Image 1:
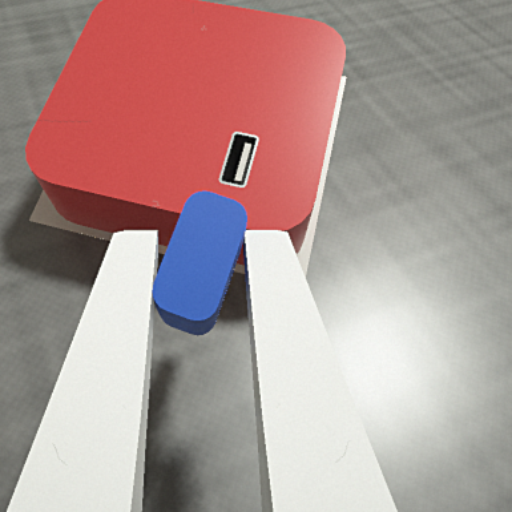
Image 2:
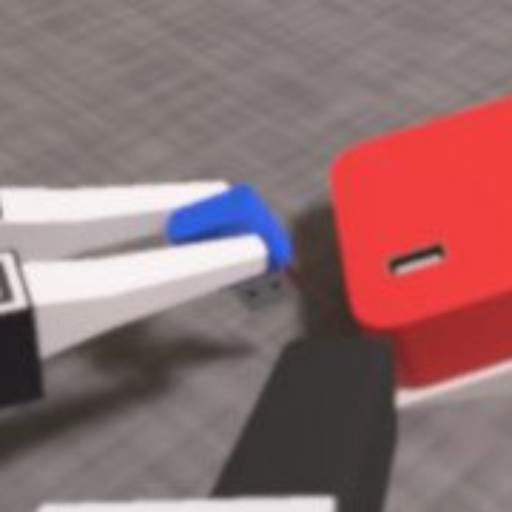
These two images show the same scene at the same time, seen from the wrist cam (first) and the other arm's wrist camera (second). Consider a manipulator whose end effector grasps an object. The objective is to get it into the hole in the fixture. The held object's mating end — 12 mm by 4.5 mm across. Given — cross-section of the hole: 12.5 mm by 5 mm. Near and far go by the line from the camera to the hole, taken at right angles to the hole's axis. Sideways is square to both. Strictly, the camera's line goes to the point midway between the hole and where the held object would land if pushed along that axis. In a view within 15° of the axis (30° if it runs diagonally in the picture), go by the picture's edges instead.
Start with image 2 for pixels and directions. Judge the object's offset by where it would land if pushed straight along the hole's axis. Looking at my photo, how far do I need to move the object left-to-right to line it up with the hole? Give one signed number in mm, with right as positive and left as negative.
+30.4 mm

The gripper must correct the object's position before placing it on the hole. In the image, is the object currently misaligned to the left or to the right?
To the left

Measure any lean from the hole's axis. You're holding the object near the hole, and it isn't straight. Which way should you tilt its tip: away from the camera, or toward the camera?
toward

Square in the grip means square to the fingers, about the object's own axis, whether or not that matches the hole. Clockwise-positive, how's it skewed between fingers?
+20°

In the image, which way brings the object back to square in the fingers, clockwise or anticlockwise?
anticlockwise

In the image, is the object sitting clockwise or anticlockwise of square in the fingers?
clockwise

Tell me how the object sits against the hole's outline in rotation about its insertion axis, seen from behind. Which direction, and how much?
Clockwise, 4 degrees

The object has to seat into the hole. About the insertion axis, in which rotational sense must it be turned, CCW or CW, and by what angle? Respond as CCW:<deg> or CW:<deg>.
CCW:4

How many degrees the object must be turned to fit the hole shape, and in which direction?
4° counterclockwise

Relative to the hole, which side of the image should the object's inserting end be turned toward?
Left
